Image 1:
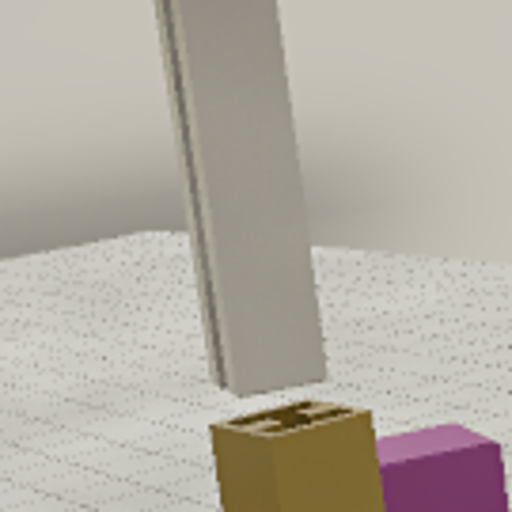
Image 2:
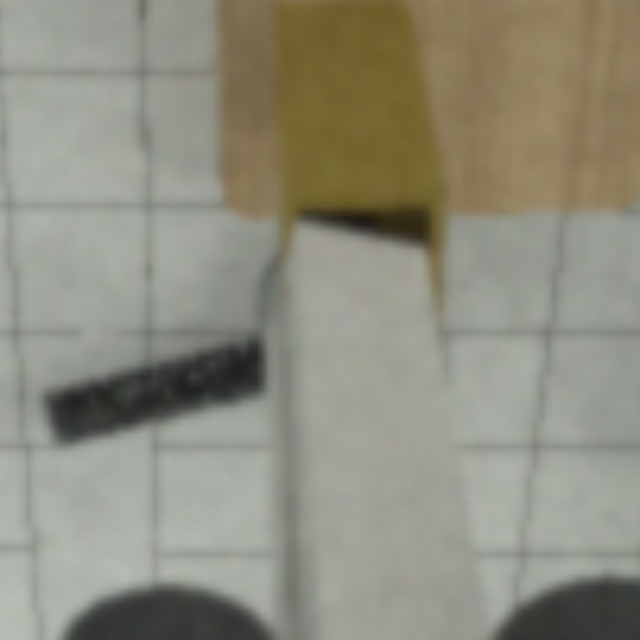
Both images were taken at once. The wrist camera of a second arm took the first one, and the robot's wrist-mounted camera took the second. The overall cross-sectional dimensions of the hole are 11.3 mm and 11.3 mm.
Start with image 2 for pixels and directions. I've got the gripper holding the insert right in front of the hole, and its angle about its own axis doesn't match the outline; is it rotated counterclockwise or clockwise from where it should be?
It's rotated 14° clockwise from where it should be.

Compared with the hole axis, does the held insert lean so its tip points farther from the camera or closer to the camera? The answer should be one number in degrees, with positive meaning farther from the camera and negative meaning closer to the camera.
0

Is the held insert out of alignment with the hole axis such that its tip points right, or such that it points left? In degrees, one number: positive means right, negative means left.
0

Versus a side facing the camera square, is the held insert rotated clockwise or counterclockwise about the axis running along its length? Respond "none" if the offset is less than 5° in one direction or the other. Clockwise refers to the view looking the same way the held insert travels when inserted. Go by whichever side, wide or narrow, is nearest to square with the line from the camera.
clockwise
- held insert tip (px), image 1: [269, 383]
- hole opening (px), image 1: [289, 417]
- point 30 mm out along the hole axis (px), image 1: [253, 162]
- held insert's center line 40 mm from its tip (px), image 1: [219, 36]
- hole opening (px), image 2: [363, 268]
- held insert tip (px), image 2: [343, 292]
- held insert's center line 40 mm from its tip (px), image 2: [369, 564]
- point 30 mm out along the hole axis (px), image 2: [384, 453]
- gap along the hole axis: 4.5 mm
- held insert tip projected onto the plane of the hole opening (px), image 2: [341, 267]
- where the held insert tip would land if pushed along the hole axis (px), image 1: [274, 420]
